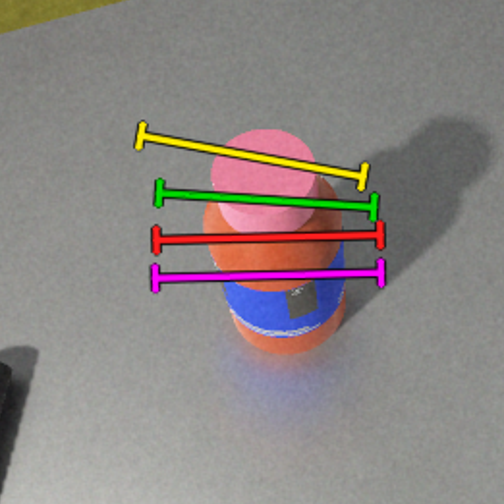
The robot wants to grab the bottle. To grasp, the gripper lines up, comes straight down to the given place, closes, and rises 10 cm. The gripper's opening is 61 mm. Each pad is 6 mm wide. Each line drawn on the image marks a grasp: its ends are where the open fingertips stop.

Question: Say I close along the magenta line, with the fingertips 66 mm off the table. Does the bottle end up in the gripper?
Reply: No
